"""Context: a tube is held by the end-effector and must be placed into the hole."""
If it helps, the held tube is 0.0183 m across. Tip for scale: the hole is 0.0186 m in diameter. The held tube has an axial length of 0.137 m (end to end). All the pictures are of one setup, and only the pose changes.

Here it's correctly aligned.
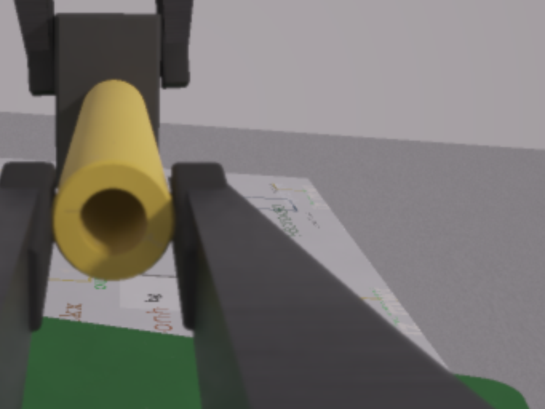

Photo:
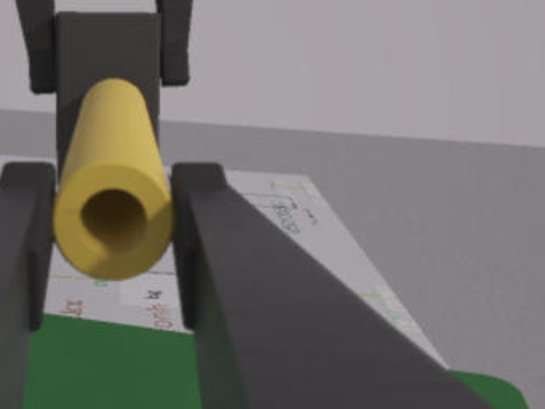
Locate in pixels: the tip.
(113, 110)

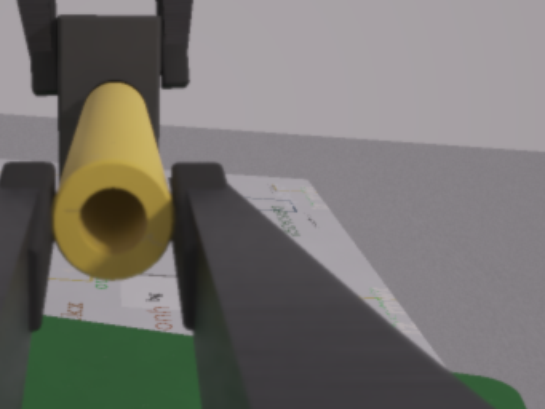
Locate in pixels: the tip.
(114, 114)

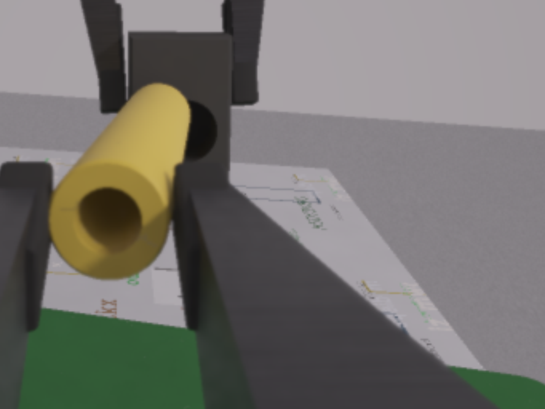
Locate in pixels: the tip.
(158, 115)

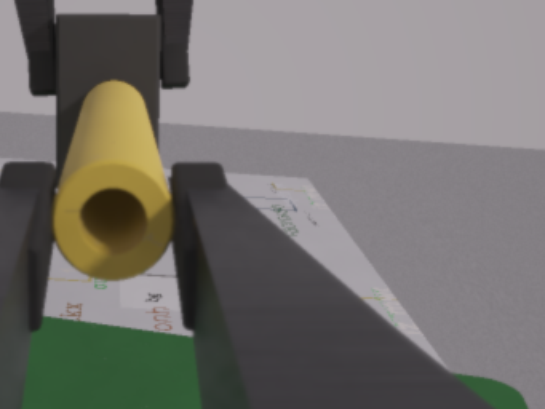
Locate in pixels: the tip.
(113, 112)

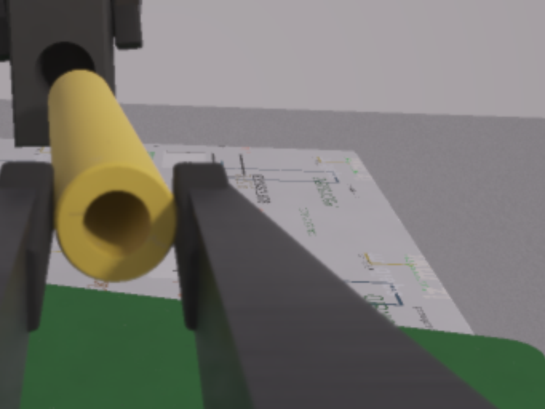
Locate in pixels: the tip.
(80, 101)

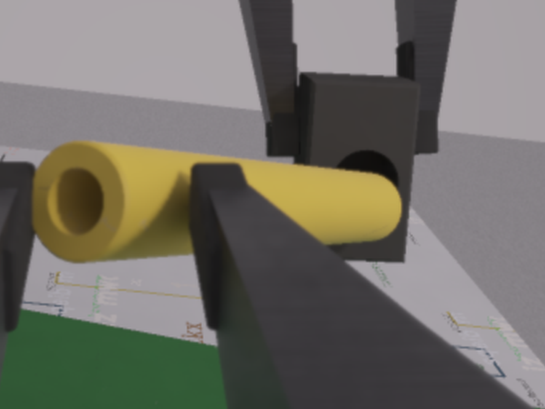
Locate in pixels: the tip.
(367, 207)
